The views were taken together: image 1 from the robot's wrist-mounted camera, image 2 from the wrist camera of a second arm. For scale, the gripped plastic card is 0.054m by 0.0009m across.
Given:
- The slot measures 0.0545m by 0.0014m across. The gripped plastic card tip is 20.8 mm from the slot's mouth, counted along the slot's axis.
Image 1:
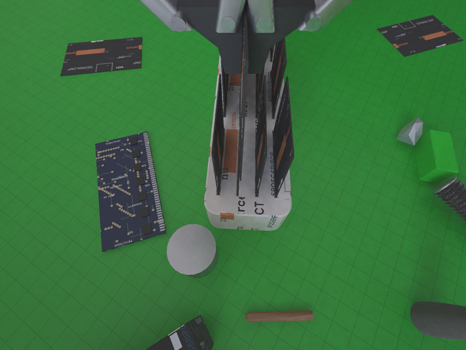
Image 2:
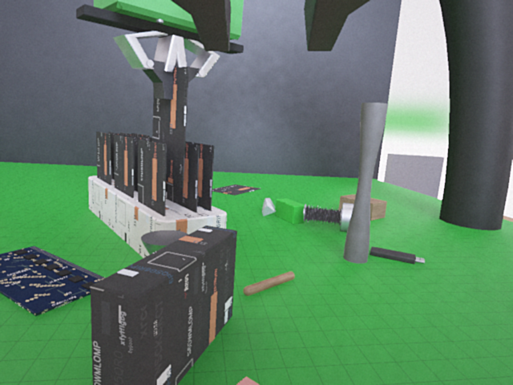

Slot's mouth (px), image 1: [238, 159]
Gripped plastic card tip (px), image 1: [240, 142]
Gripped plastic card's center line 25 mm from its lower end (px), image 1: [240, 118]
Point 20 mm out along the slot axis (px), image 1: [239, 144]
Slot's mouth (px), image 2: [166, 206]
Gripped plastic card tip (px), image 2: [166, 180]
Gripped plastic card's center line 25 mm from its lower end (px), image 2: [167, 149]
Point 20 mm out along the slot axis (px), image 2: [166, 181]
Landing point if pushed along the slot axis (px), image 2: [165, 206]
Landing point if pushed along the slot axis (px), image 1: [239, 158]
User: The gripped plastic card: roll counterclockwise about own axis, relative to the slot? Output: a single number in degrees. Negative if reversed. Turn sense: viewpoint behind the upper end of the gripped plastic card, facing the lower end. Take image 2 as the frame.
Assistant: 2
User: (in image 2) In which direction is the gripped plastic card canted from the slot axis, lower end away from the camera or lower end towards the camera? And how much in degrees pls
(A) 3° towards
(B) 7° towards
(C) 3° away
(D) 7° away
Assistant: C
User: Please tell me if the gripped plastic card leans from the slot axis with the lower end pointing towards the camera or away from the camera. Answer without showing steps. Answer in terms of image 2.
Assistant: Away
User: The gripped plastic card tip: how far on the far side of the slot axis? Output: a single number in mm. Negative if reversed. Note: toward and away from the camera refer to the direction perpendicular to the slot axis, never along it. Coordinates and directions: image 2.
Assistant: 1
